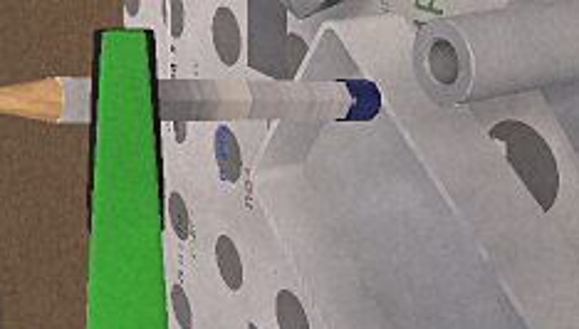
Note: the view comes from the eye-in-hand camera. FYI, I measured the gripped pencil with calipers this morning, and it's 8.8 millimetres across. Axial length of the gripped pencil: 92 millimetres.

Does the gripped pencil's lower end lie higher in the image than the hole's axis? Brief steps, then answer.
Leading end at (368, 100), hole at (440, 62)
Gap along the axis ≈ 13.4 mm
Pushed straight in, it lands at (419, 90)
Its miss has a component of 23.6 px toward the bottom of the picture
Scale that way ≈ 4.7 px/mm
Offset = 23.6 / 4.7 = 5.0 mm
Answer: no
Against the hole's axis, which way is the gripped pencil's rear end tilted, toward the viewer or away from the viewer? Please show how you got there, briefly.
If it were straight, the gripped pencil would be seen about 55° from end-on
It's seen about 44° from end-on
Its rear end leans 55 - 44 = 11° toward the viewer, so its leading end points away from the viewer
Answer: toward
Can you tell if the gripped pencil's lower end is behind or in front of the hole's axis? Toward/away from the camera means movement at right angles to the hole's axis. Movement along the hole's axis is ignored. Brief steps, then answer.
Leading end at (368, 100), hole at (440, 62)
Gap along the axis ≈ 13.4 mm
Pushed straight in, it lands at (419, 90)
Its miss has a component of 26.3 px away from the viewer
Scale that way ≈ 3.11 px/mm
Offset = 26.3 / 3.11 = 8.5 mm
Answer: behind
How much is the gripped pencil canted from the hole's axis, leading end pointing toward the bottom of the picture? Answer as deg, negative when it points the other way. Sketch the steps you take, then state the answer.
Leading end at (368, 100)
50 mm back along its center line: (173, 100)
If it were straight, that would be at (153, 141)
The difference has a component of 36.7 px toward the top of the picture
At about 5.34 px/mm, that's 36.7 / 5.34 = 6.9 mm
Its rear end leans asin(6.9 / 50) = 8° that way, so its leading end points toward the bottom of the picture
Answer: 8
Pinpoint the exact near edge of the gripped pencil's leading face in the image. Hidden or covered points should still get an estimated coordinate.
(380, 98)
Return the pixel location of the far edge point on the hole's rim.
(426, 65)
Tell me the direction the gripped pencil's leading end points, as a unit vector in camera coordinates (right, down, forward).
[0.85, 0.02, 0.52]
